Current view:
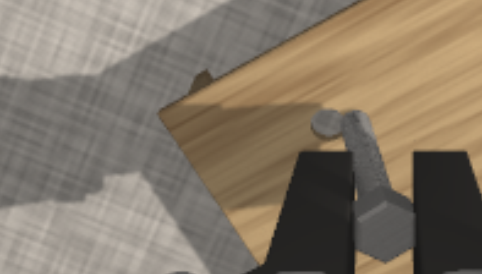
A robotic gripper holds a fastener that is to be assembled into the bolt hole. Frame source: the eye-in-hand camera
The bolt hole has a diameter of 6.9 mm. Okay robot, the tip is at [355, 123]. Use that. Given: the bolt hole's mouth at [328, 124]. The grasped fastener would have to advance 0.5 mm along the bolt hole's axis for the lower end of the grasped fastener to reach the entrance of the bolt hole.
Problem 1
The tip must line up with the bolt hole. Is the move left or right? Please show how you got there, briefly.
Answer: Tip at [355, 123], bolt hole at [328, 124]
Gap along the axis ≈ 0.5 mm
Pushed straight in, it lands at [355, 122]
Its miss has a component of 26.9 px right
Scale that way ≈ 5.22 px/mm
Offset = 26.9 / 5.22 = 5.2 mm
So: Left

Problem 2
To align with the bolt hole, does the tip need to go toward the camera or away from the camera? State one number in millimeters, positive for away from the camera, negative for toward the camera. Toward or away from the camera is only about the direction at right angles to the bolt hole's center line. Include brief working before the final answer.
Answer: Tip at [355, 123], bolt hole at [328, 124]
Gap along the axis ≈ 0.5 mm
Pushed straight in, it lands at [355, 122]
Its miss has a component of 4.5 px toward the camera
Scale that way ≈ 4.82 px/mm
Offset = 4.5 / 4.82 = 0.9 mm
So: 0.9

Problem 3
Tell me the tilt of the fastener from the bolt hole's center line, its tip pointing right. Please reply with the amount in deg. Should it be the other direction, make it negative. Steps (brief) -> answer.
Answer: Tip at [355, 123]
30 mm back along its center line: [378, 205]
If it were straight, that would be at [351, 207]
The difference has a component of 26.7 px right
At about 6.14 px/mm, that's 26.7 / 6.14 = 4.3 mm
Its back end leans asin(4.3 / 30) = 8° that way, so its tip points left
So: -8

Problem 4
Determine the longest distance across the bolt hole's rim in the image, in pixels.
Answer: 36 px

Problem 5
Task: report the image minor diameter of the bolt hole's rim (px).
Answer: 33 px

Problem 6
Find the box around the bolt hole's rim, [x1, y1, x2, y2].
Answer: [310, 108, 345, 141]

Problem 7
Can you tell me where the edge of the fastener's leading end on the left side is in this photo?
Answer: [340, 123]

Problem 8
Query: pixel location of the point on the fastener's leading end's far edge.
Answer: [354, 137]

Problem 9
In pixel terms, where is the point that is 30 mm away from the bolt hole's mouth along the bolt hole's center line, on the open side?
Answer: [319, 208]

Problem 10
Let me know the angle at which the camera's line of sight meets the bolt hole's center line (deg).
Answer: 27°

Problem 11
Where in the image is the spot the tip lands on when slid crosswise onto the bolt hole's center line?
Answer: [328, 126]
